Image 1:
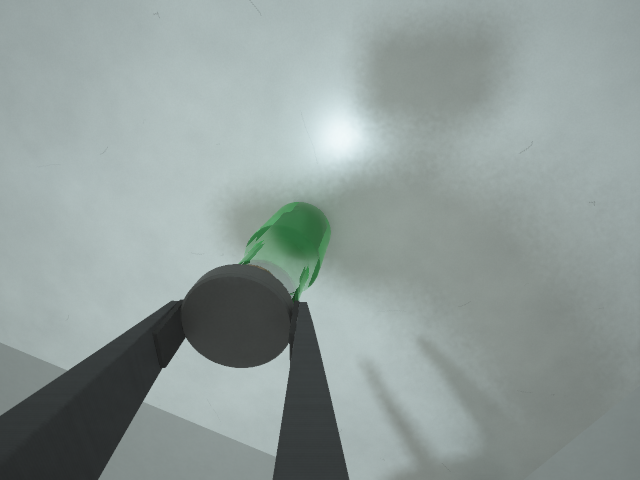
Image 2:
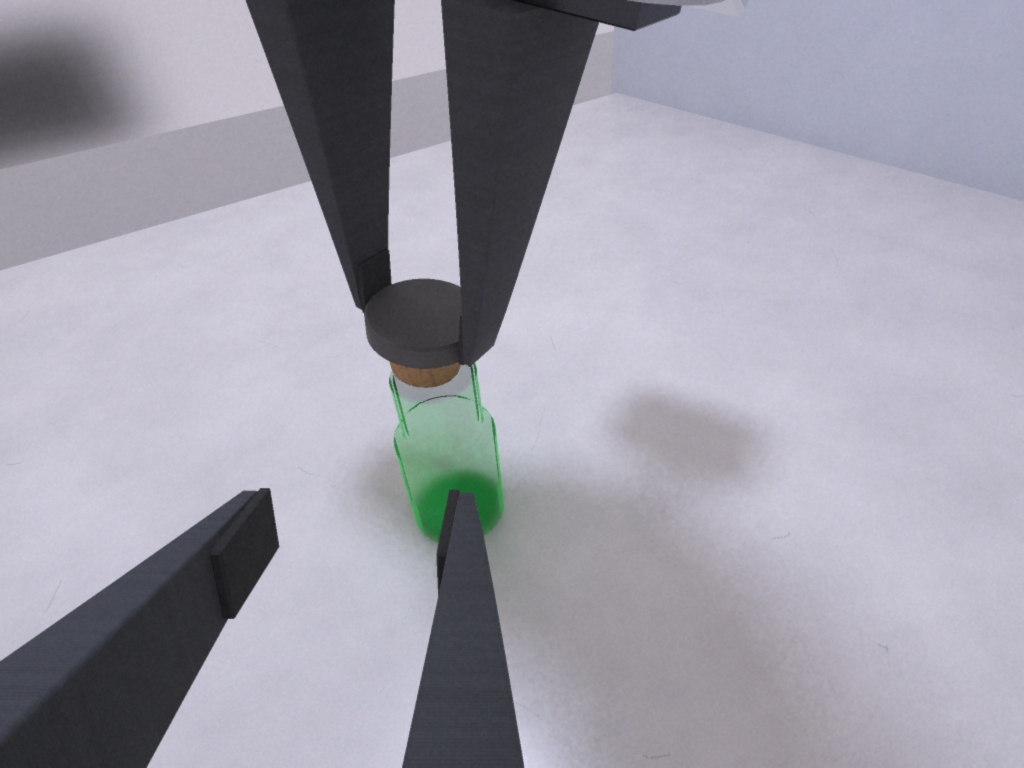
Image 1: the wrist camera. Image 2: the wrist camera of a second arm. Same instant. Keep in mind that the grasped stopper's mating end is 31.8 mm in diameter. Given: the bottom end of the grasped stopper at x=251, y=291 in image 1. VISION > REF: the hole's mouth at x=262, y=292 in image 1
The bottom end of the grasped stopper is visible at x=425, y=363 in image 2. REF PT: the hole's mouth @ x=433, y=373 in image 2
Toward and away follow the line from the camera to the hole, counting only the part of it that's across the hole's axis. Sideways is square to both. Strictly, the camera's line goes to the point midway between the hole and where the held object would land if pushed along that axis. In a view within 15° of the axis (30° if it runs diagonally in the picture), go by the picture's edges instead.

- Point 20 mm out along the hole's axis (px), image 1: x=246, y=317
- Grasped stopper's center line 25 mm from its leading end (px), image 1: x=237, y=322
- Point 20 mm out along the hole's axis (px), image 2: x=425, y=333
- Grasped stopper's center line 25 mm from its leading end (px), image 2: x=424, y=314
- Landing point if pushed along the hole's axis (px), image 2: x=426, y=368
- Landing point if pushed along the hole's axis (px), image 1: x=252, y=288
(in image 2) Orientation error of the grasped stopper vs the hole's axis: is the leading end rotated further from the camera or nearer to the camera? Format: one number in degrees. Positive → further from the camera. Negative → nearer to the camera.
+5
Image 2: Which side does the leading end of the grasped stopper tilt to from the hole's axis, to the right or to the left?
Left
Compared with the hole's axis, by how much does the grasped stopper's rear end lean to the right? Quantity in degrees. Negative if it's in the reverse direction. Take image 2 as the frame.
+8
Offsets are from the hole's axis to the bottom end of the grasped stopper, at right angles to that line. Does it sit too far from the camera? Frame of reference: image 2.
Yes.
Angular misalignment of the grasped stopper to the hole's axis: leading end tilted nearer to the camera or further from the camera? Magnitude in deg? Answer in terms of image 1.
Further, 7 deg
